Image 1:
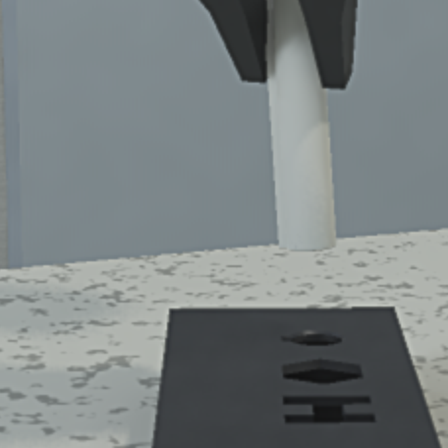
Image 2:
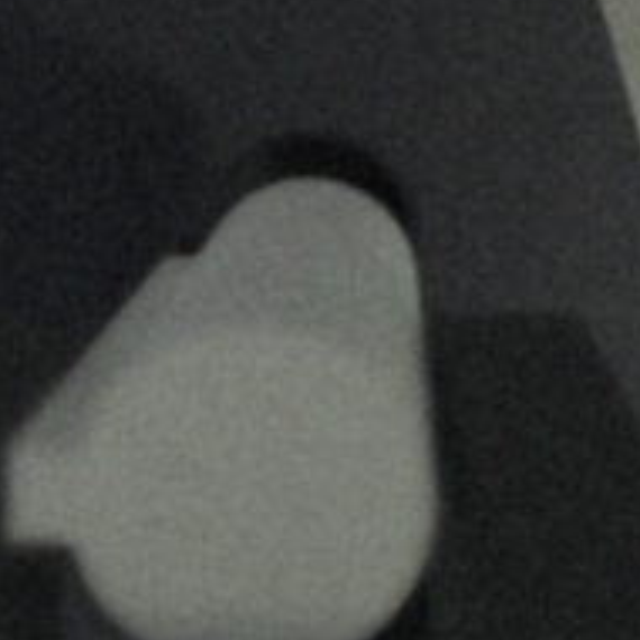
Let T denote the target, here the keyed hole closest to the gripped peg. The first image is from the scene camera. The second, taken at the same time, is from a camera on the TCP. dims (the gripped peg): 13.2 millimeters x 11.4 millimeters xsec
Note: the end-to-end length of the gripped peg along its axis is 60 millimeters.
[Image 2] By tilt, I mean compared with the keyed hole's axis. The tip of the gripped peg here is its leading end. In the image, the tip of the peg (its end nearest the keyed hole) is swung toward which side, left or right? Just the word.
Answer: right
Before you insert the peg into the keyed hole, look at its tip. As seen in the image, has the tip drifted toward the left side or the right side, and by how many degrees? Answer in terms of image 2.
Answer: The right side, 5 degrees
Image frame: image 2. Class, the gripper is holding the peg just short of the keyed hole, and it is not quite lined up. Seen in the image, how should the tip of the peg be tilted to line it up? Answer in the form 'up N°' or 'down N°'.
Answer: up 2°
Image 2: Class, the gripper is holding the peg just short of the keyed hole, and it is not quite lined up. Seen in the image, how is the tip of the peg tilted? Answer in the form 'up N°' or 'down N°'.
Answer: down 2°
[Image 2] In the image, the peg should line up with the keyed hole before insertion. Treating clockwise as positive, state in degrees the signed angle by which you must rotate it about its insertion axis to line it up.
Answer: -19°
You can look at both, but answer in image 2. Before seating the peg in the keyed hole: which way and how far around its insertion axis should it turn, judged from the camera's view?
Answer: counterclockwise 19°
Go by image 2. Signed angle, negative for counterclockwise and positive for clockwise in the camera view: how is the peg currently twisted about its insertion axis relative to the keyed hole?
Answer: 19°
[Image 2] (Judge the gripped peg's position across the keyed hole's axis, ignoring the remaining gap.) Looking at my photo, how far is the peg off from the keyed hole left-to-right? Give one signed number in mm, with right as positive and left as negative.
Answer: -1.3 mm
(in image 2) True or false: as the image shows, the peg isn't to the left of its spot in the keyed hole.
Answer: False
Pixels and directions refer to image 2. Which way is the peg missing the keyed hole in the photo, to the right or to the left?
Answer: It's missing it to the left.
